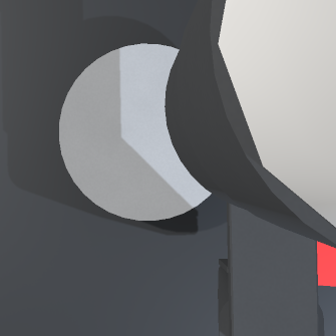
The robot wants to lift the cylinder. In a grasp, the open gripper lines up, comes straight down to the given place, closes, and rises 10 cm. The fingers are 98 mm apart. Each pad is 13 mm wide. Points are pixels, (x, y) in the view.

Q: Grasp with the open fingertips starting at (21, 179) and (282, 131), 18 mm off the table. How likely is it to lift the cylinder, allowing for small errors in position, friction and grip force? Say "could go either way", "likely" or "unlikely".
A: could go either way
